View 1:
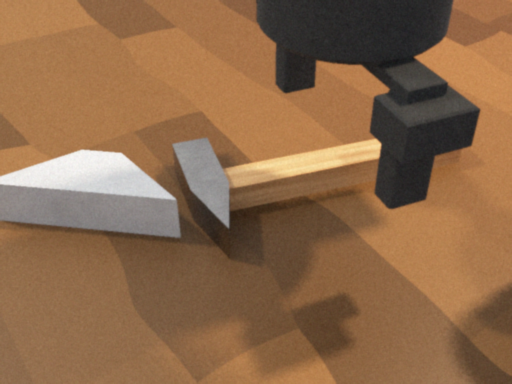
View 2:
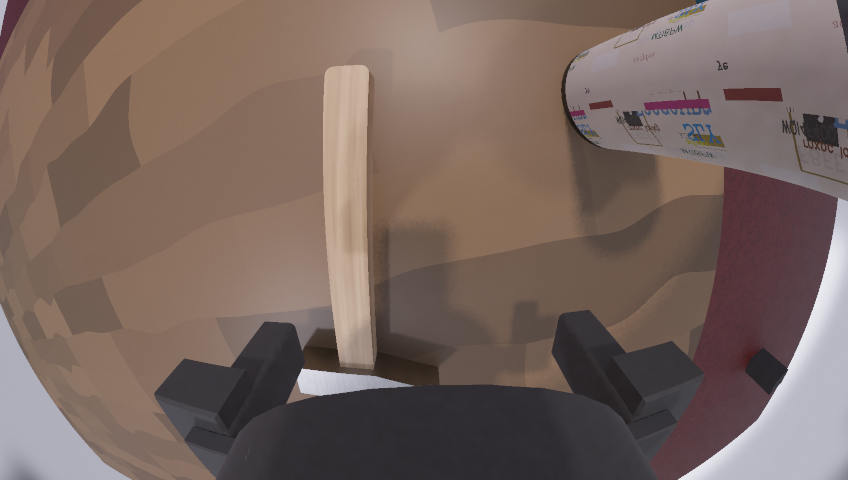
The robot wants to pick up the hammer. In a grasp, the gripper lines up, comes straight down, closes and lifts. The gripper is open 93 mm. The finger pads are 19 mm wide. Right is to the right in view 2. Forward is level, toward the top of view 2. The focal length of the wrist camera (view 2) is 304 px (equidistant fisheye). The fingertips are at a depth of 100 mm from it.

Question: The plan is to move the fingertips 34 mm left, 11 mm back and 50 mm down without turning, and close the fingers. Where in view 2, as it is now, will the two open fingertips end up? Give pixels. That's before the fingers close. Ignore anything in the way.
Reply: (278, 301) and (450, 299)

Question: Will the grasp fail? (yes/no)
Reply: no
